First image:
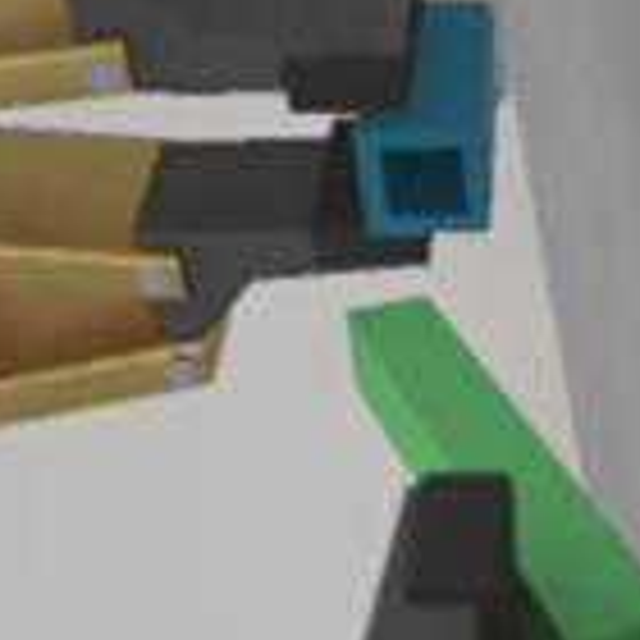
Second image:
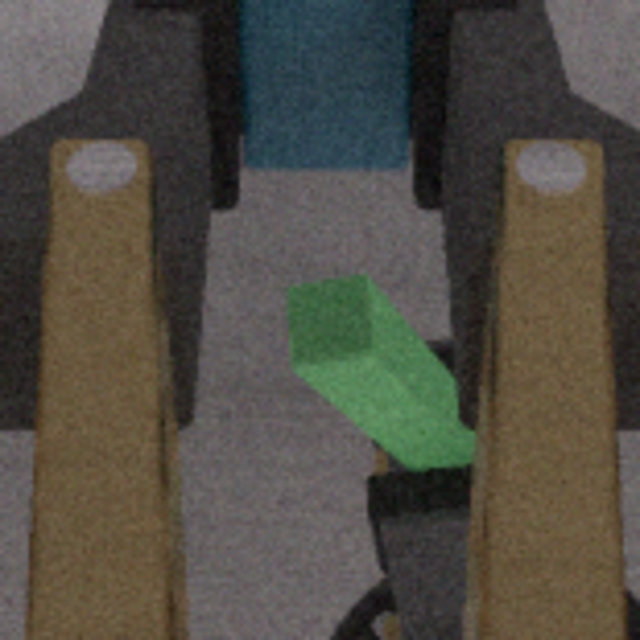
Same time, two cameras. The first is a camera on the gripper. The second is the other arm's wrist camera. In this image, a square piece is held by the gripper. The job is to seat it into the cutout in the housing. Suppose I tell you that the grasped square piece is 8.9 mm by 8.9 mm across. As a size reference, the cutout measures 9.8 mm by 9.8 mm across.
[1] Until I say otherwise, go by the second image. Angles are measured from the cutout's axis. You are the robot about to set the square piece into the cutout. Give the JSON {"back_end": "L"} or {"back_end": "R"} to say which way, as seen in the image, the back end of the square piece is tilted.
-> {"back_end": "R"}

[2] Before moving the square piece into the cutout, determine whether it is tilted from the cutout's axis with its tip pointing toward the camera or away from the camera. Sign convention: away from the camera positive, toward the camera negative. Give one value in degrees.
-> -21

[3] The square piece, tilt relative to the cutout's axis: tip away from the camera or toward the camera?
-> Toward

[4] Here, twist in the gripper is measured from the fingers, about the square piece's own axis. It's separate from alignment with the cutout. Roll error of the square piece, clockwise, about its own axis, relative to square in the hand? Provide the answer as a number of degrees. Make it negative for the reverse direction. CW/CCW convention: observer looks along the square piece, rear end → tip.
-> -3

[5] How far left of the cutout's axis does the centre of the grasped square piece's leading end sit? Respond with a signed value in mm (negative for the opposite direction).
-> -0.1

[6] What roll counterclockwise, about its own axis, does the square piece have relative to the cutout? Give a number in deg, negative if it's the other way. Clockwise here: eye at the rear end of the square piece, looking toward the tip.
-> -2

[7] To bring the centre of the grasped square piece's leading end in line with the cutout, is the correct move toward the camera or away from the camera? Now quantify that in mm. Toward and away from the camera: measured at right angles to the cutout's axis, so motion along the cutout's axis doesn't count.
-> Away, 2.0 mm

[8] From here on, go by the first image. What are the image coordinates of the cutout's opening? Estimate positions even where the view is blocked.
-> (424, 182)

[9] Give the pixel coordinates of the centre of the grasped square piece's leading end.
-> (389, 339)

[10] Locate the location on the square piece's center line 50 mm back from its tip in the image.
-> (541, 554)

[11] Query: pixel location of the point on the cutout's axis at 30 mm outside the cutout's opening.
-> (408, 346)

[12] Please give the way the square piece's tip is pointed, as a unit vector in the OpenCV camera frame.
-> [-0.37, -0.44, 0.82]

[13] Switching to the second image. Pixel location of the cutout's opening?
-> (326, 112)

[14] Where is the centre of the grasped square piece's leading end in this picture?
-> (327, 319)

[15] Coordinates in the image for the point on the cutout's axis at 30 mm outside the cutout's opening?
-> (326, 310)

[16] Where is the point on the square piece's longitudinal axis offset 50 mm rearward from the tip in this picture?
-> (428, 421)

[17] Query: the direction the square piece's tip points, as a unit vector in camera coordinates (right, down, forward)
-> [-0.27, -0.47, -0.84]

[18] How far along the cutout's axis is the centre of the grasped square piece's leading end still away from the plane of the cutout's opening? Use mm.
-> 28.9 mm

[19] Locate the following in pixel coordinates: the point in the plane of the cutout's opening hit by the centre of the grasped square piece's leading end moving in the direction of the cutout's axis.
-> (327, 127)

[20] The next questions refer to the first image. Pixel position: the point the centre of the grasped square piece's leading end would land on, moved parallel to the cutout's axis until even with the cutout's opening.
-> (407, 182)
